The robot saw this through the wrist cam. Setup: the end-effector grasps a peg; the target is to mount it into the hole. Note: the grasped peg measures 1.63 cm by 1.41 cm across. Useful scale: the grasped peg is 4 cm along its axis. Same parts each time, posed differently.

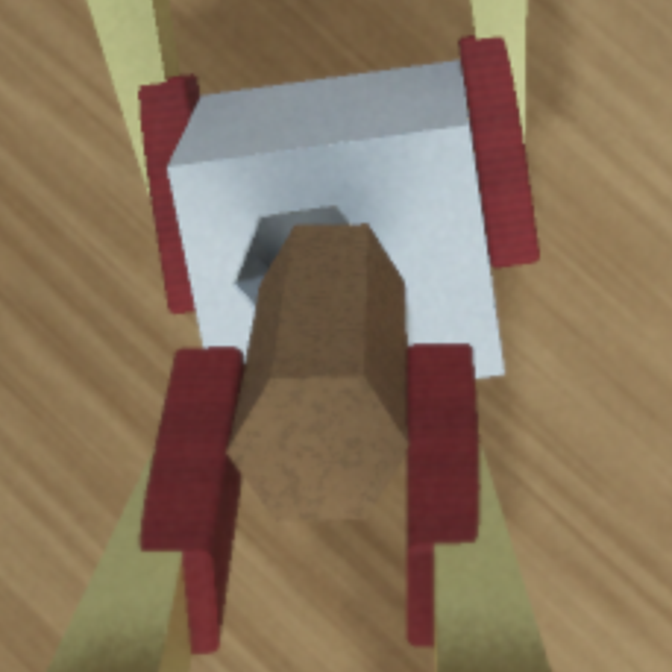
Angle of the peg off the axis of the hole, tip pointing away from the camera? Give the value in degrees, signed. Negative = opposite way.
0
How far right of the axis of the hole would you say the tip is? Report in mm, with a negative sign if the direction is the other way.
2.9
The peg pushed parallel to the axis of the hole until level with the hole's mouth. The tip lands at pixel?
x=335, y=260

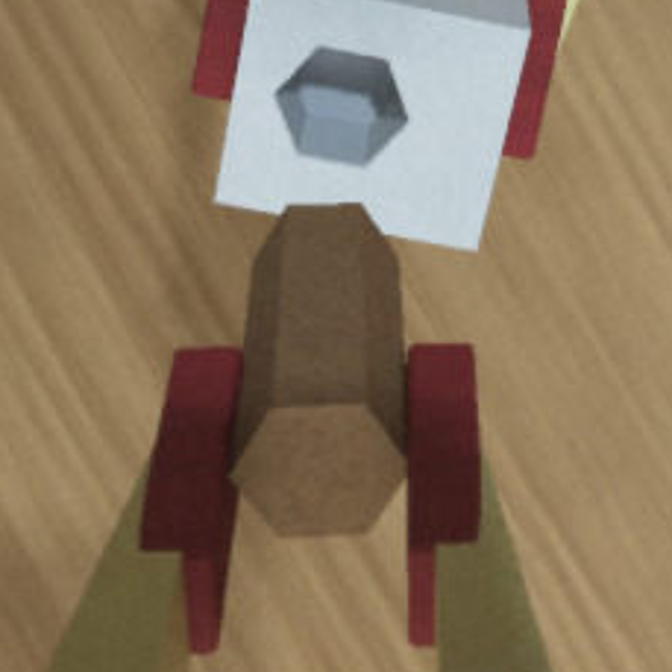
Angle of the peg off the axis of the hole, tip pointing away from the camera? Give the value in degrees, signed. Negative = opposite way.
0
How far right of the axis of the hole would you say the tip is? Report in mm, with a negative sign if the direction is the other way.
1.0
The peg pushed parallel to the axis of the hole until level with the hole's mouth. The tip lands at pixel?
x=342, y=153

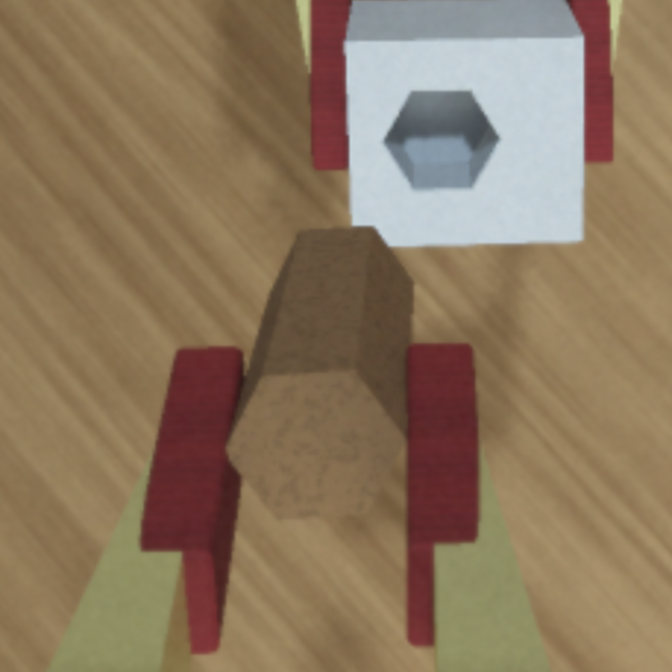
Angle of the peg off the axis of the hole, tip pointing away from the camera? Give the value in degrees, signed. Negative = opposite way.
0
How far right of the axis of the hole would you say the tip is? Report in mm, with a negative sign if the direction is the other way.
-12.3
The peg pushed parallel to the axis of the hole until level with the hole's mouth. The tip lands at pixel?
x=358, y=144

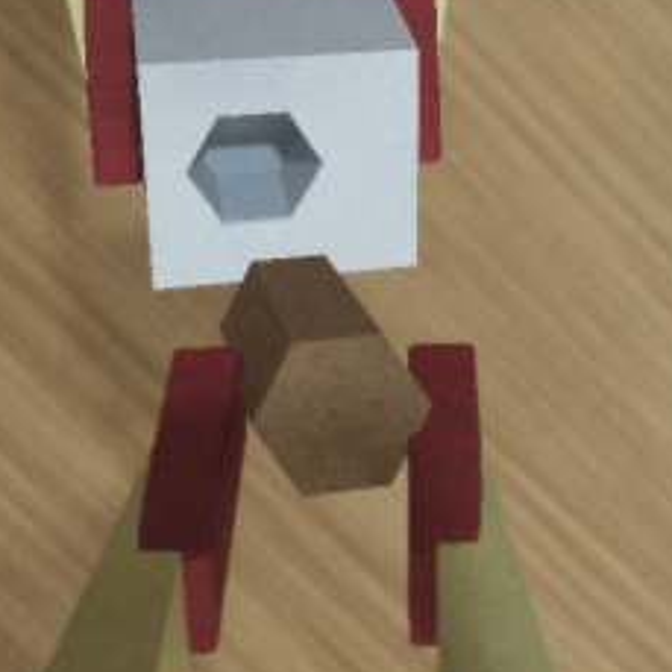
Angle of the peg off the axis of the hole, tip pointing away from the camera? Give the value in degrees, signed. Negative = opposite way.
18
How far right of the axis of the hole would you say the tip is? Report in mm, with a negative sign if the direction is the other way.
0.3
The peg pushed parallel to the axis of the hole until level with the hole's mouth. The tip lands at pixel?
x=264, y=196

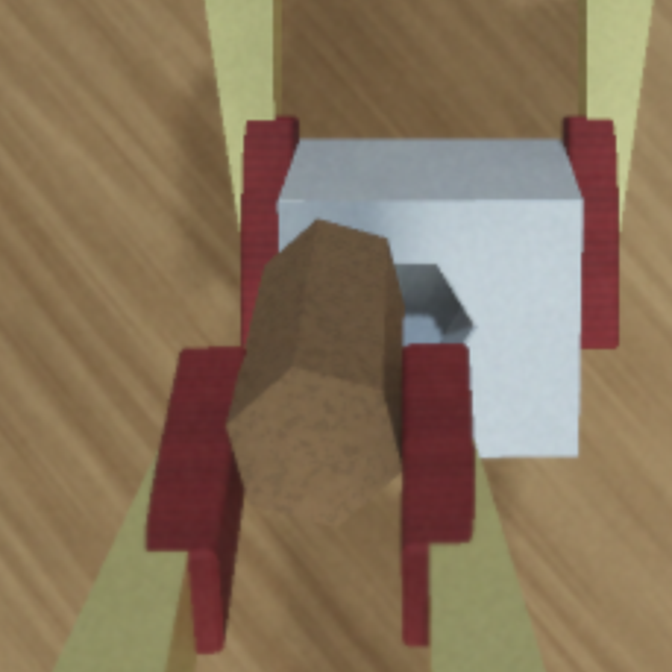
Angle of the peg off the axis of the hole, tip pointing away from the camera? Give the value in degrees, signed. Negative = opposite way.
-3
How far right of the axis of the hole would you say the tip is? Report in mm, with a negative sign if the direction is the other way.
-7.9
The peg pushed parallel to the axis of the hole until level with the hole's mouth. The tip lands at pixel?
x=336, y=274

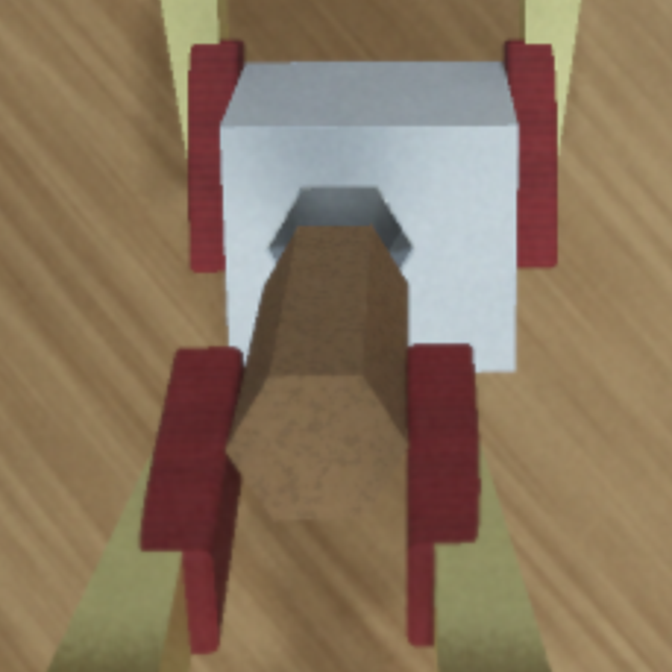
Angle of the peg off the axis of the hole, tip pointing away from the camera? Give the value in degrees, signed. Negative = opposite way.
0
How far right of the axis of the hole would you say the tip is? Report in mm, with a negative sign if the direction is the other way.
0.0
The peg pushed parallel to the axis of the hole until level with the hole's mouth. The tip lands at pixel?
x=340, y=248

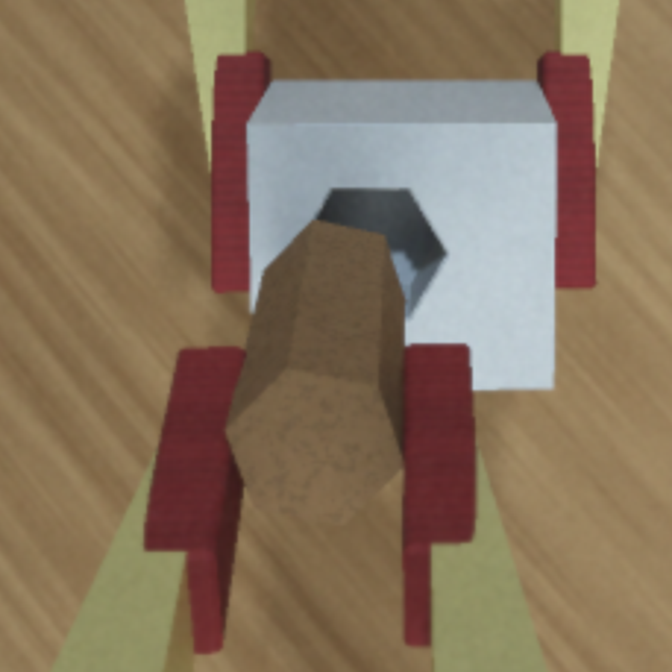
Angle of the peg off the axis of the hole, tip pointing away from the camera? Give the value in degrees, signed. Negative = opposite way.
-5
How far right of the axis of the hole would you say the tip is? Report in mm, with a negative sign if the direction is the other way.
-3.5
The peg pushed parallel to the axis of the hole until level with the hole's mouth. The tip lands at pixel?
x=336, y=278

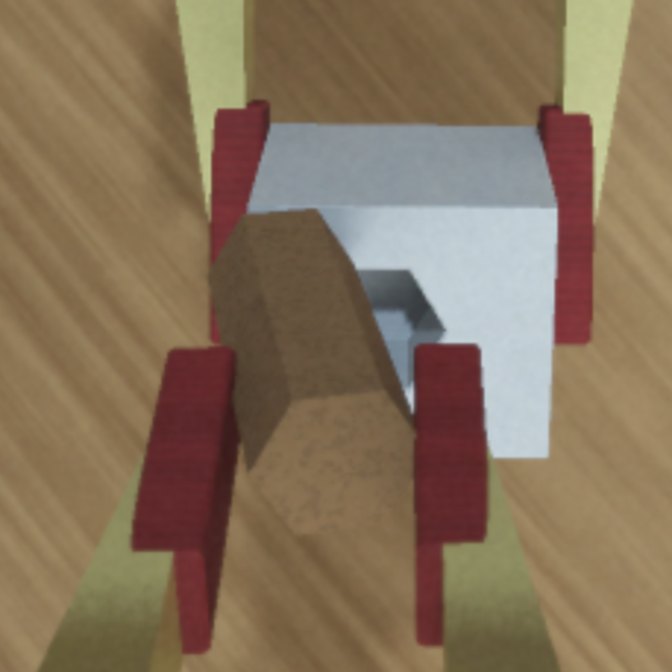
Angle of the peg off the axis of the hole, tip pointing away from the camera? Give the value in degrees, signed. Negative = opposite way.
-3
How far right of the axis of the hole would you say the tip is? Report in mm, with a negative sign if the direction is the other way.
-10.8
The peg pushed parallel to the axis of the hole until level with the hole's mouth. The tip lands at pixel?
x=282, y=261
